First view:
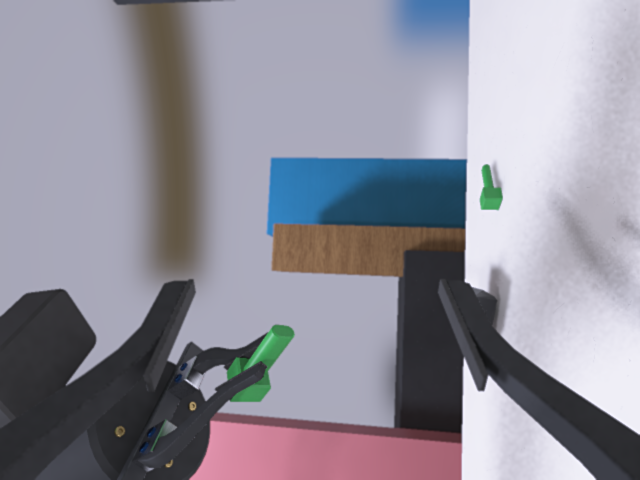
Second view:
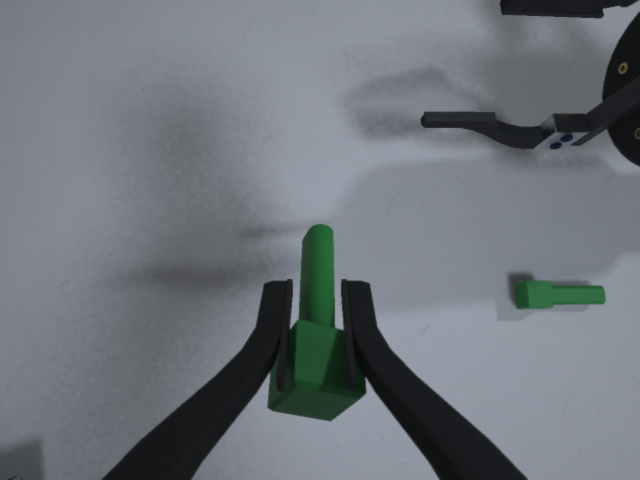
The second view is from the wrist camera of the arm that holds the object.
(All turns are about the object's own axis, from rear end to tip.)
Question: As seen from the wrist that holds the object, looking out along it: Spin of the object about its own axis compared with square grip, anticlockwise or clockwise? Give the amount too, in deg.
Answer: Clockwise, 24.5 deg

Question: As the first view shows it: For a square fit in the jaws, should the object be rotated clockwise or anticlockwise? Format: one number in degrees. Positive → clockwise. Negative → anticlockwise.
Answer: +24.5

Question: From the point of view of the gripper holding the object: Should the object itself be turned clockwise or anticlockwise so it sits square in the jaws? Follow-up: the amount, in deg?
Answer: Anticlockwise, 24.5 deg

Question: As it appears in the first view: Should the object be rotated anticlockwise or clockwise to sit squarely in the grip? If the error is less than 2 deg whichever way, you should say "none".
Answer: Clockwise
